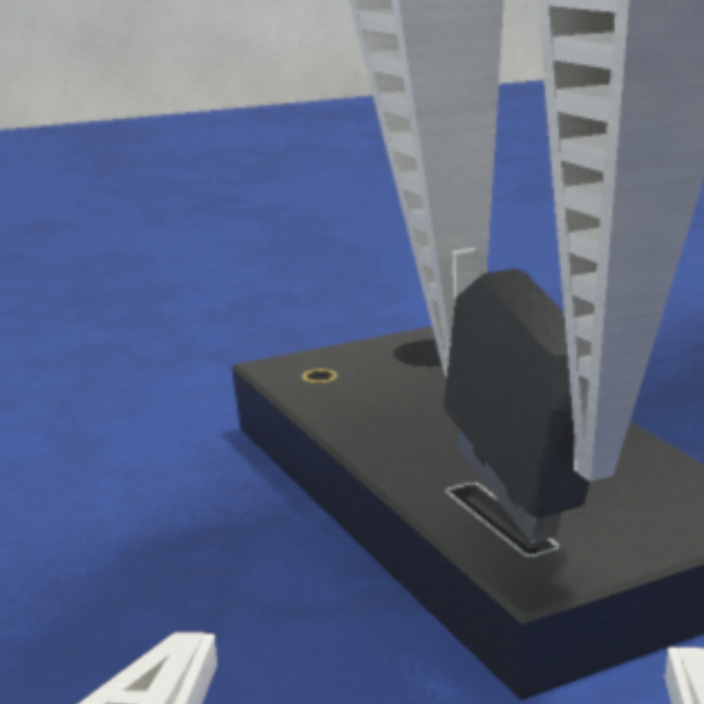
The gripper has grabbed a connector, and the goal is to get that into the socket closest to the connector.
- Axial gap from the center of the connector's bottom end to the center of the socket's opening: 5 mm
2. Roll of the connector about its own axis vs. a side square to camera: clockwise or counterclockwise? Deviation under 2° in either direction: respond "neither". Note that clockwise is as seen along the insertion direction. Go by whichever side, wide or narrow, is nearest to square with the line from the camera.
Counterclockwise
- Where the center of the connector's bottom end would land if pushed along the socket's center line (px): [505, 516]
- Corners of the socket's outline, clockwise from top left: [446, 490], [474, 483], [557, 547], [528, 556]
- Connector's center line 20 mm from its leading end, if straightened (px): [506, 379]
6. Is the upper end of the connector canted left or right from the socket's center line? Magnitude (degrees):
7° right
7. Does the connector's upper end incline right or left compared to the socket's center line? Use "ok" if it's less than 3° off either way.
Right
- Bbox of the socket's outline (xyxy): [446, 483, 557, 556]
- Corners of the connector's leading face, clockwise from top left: [456, 448], [481, 443], [557, 537], [531, 544]
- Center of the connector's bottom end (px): [505, 491]
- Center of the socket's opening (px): [500, 517]
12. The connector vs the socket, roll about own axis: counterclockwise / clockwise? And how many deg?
2° clockwise
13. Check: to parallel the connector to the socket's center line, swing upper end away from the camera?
Yes
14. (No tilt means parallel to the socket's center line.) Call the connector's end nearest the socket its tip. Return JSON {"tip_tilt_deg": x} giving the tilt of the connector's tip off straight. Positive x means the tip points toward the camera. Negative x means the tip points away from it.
{"tip_tilt_deg": -12}
